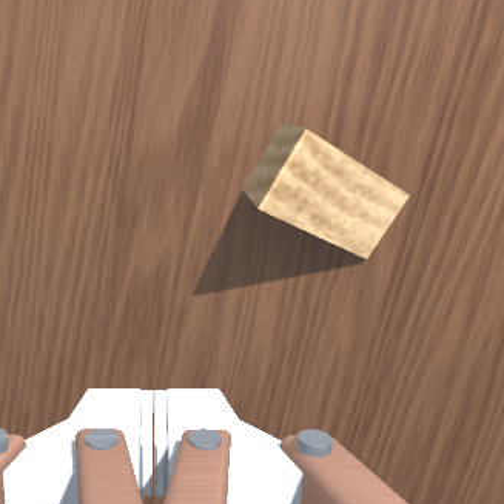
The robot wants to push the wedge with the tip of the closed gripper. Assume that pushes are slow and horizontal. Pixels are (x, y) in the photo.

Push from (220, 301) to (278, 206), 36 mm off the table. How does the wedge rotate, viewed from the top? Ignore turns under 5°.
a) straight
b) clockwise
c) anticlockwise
b
